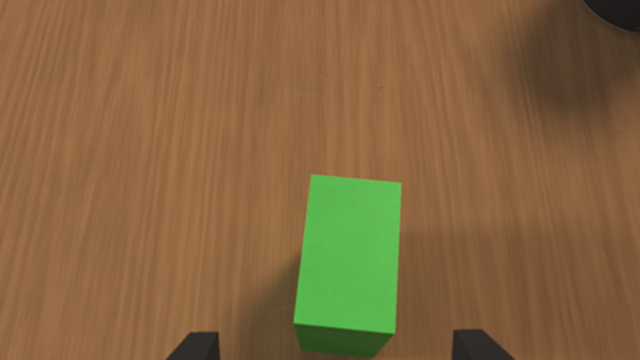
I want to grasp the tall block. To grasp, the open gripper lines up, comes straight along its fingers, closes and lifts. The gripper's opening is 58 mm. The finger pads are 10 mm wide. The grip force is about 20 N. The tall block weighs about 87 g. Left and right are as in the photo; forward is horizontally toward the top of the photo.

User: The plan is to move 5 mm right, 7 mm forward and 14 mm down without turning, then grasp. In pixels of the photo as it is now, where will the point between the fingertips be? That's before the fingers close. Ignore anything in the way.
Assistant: (353, 326)

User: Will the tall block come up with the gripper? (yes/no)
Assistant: no

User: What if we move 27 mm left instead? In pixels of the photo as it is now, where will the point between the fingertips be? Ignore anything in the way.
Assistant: (227, 345)

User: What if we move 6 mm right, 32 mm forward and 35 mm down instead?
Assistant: (349, 259)

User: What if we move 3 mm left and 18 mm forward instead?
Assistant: (322, 276)
